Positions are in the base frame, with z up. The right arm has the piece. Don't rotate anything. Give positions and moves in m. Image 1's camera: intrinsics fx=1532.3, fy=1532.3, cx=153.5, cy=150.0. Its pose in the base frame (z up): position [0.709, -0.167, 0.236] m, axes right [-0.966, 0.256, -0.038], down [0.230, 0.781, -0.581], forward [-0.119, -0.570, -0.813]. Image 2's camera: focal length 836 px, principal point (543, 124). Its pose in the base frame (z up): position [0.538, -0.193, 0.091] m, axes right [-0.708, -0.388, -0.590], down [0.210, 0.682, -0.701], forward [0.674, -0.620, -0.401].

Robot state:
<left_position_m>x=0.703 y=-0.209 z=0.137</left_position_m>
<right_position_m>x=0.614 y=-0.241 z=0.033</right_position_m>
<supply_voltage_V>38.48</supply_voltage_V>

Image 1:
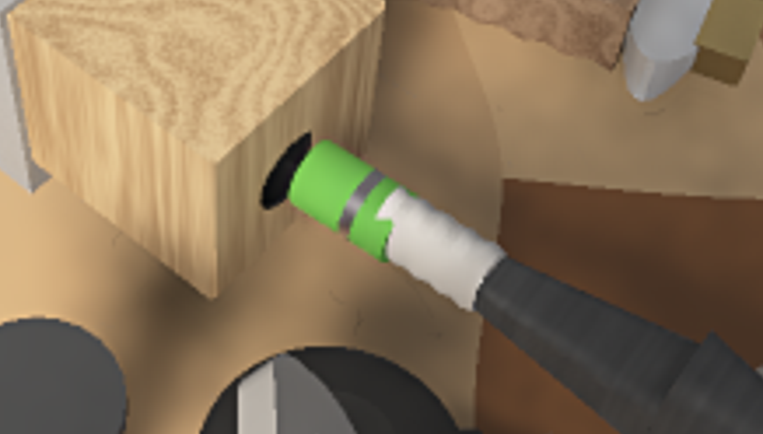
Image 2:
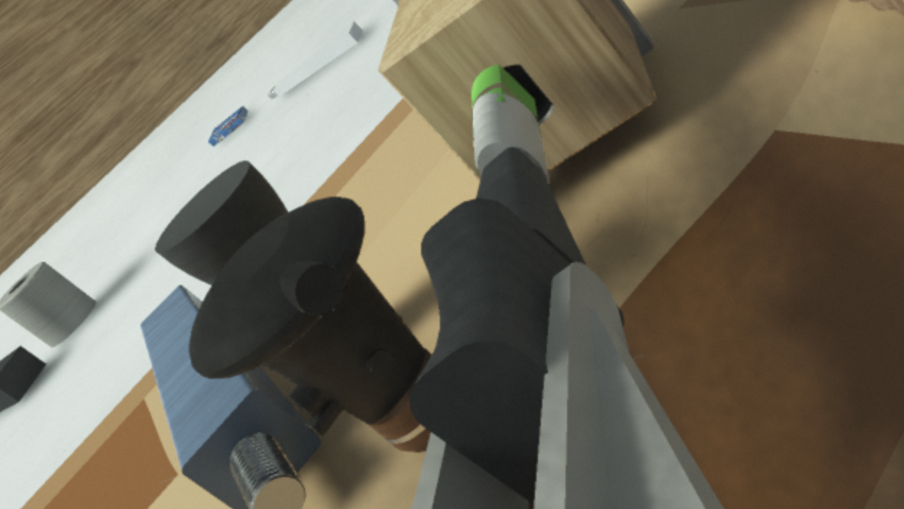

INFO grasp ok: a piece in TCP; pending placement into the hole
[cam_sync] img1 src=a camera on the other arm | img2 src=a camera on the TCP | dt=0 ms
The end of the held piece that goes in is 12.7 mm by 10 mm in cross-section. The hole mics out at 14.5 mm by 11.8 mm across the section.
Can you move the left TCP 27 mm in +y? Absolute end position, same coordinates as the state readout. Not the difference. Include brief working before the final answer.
Now at x=0.703 y=-0.209 z=0.137
Move by x=0.000 y=0.027 z=0.000
x: 0.703 + 0.000 = 0.703
y: -0.209 + 0.027 = -0.182
z: 0.137 + 0.000 = 0.137
Answer: x=0.703 y=-0.182 z=0.137
